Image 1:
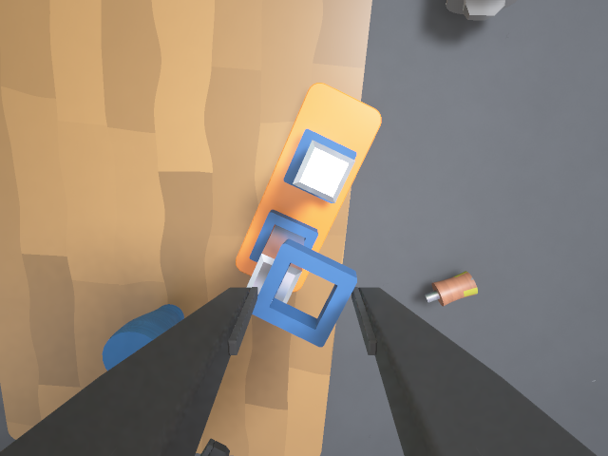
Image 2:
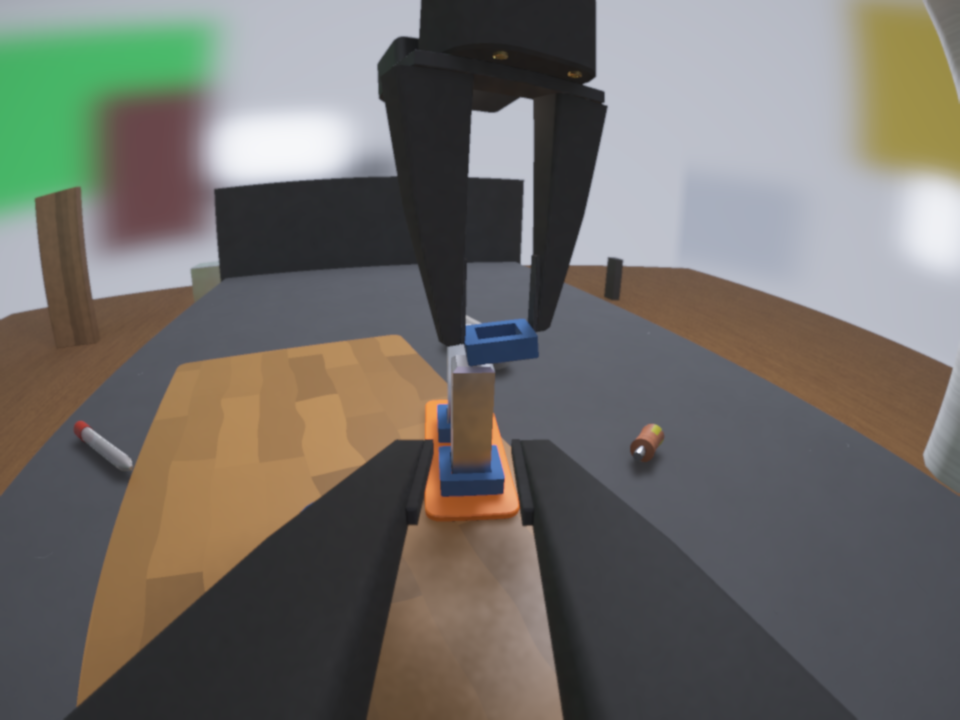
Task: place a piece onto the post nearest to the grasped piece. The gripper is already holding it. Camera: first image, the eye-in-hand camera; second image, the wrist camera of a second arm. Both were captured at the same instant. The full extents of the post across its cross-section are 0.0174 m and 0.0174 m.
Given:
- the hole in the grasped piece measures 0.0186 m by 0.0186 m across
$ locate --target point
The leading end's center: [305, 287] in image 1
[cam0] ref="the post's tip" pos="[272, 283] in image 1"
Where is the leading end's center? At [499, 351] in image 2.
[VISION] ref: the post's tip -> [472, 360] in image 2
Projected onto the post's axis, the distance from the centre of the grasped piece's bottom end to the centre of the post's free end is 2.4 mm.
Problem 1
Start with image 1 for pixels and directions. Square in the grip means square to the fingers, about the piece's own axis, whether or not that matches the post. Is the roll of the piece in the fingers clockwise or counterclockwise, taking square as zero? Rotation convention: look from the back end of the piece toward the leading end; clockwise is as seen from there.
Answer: clockwise
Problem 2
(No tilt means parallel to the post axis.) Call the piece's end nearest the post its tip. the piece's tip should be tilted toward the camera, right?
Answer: yes
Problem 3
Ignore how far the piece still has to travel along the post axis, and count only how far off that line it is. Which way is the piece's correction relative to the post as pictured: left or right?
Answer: Left
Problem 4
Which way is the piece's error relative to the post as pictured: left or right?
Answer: Right
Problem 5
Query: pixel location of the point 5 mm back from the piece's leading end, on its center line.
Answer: [304, 292]
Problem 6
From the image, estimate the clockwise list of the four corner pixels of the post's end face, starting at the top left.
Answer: [263, 261], [295, 275], [281, 304], [250, 291]
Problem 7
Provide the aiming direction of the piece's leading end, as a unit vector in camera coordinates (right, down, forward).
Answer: [0.09, -0.15, 0.98]
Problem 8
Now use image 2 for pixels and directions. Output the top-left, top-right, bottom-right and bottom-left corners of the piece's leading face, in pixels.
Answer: [463, 345], [525, 337], [539, 358], [468, 367]
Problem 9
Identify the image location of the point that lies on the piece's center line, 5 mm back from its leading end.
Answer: [498, 340]
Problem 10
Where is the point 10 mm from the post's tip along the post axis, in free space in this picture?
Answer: [472, 338]
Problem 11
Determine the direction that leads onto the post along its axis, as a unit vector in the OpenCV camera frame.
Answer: [-0.03, 0.93, 0.36]
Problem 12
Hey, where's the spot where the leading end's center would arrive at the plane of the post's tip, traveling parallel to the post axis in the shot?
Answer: [499, 356]
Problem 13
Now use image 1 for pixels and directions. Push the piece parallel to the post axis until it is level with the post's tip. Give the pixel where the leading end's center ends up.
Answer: [305, 285]
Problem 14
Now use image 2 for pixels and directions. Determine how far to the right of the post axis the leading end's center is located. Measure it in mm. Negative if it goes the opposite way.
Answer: 11.5
